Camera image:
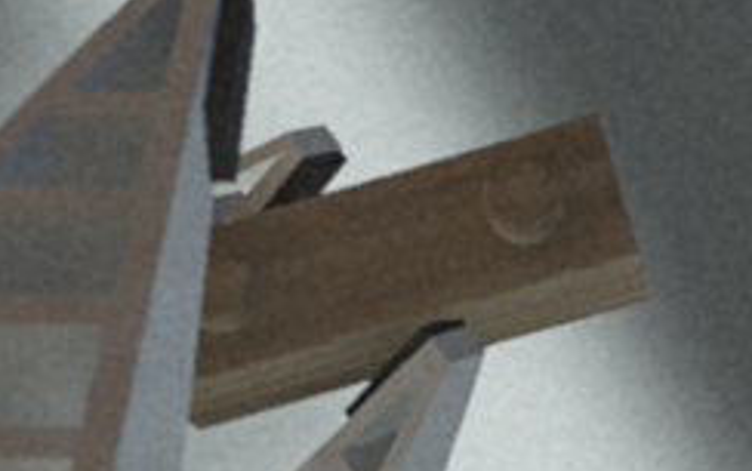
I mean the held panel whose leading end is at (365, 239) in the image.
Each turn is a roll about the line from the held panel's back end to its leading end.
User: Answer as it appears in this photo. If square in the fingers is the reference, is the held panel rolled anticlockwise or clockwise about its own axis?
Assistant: clockwise

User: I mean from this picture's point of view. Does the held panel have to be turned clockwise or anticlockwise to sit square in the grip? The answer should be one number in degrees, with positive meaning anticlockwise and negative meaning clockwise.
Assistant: 19.9
